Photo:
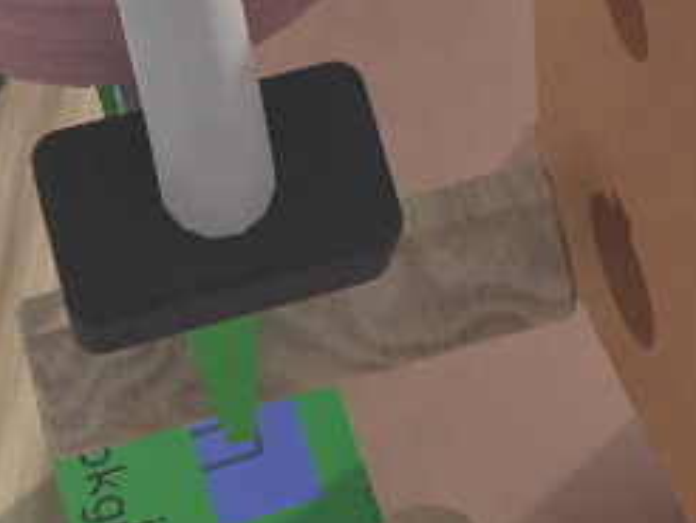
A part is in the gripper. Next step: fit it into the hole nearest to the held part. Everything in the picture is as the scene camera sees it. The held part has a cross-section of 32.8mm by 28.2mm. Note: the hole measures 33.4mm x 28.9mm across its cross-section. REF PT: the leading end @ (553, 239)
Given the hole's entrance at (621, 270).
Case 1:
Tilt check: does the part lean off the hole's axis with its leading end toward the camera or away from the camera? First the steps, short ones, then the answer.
If it were straight, the part would be seen about 79° from end-on
It's seen about 81° from end-on
Its rear end leans 81 - 79 = 2° away from the camera, so its leading end points toward the camera
So: Toward
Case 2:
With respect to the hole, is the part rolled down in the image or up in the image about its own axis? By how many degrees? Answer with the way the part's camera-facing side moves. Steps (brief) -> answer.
Across its leading end, its midline runs from (532, 183) to (576, 297)
Matched to the hole, that would run from (532, 183) to (576, 296)
So it's rolled about 1° down in the image
So: Down, 1 deg
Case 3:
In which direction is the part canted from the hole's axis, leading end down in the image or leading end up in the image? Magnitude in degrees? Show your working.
Leading end at (553, 239)
50 mm back along its center line: (278, 314)
If it were straight, that would be at (283, 330)
The difference has a component of 17.3 px up in the image
At about 5.83 px/mm, that's 17.3 / 5.83 = 3.0 mm
Its rear end leans asin(3.0 / 50) = 3° that way, so its leading end points down in the image
So: Down, 3 deg
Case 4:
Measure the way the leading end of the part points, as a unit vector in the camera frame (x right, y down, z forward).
[0.95, -0.24, 0.20]
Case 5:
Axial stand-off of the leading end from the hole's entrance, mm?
7.7 mm
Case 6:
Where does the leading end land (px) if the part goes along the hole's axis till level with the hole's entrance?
(594, 225)
